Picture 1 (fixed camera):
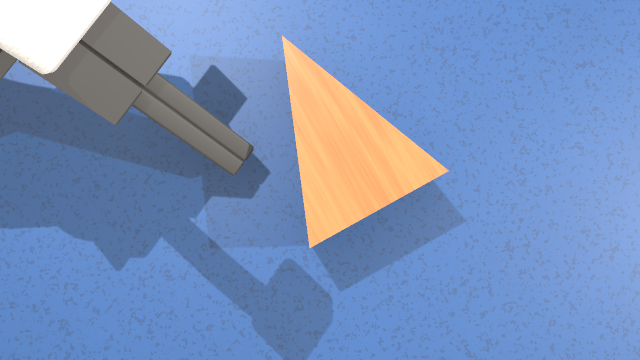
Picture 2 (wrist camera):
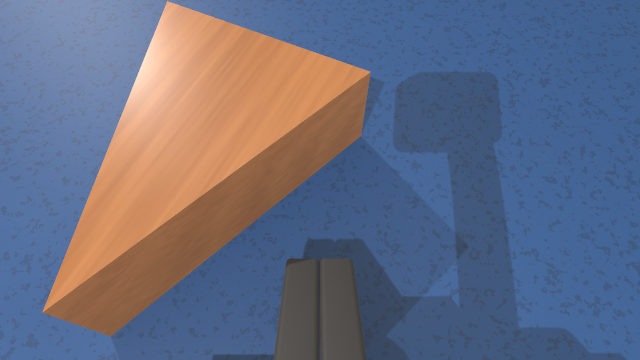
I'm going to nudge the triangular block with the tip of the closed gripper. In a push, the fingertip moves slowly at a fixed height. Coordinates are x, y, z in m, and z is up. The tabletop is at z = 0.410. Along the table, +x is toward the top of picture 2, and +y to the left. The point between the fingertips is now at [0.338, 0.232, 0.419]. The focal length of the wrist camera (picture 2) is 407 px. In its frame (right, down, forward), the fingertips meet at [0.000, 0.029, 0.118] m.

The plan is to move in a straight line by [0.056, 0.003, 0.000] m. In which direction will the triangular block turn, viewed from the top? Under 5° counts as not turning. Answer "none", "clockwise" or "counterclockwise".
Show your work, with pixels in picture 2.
The push goes from [319, 280] to [312, 125].
In picture 2, it goes mostly up.
The center of mass is at [219, 138]. Projected to the push's height, it's at [224, 151].
The push's line passes right of the center of mass.
Pushing up, right of the center of mass, turns it counterclockwise.
Answer: counterclockwise

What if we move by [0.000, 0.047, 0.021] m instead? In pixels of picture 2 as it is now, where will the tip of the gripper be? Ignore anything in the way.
[127, 258]
